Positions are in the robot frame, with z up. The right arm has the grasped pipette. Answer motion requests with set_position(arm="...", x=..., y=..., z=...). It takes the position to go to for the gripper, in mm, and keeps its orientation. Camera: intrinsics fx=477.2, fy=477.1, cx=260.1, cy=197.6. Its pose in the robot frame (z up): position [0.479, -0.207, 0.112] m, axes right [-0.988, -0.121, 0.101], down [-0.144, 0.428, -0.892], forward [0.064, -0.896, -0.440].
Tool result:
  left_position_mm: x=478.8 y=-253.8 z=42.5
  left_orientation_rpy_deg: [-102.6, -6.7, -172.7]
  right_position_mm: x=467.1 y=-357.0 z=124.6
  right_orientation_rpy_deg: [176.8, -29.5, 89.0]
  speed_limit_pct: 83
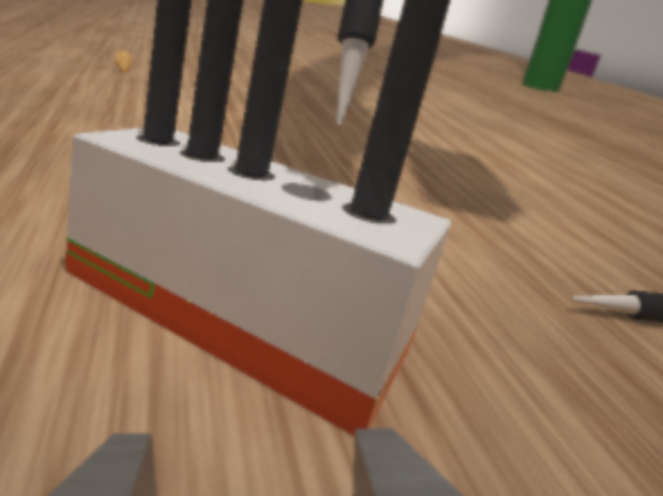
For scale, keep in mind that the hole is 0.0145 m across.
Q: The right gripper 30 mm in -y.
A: set_position(arm="right", x=467.1, y=-387.0, z=124.6)
